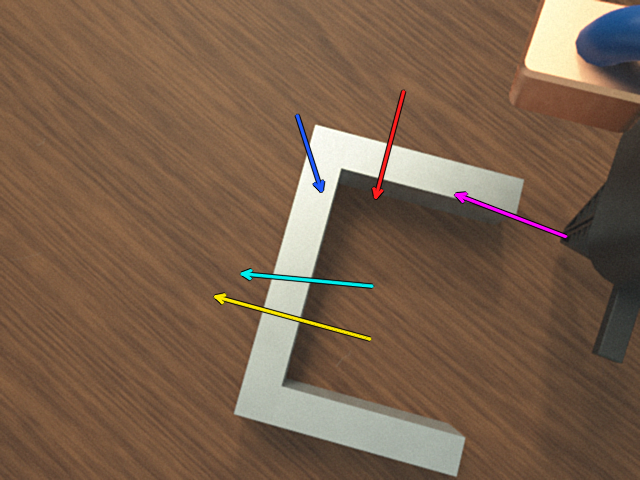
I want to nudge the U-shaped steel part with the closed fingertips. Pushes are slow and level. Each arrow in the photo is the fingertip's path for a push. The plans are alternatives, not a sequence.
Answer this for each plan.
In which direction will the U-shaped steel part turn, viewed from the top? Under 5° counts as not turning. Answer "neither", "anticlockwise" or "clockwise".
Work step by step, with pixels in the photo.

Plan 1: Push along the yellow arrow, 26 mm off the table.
Center of mass: (350, 286)
Path: (369, 338) to (215, 296)
Looking along the push, its line passes 23 mm left of the center of mass.
Pushing on the left turns it clockwise.
Answer: clockwise

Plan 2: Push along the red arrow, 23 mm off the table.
Center of mass: (350, 286)
Path: (403, 91) to (375, 197)
The line of the push goes through the center of mass.
That leaves almost no lever to turn it.
Answer: neither
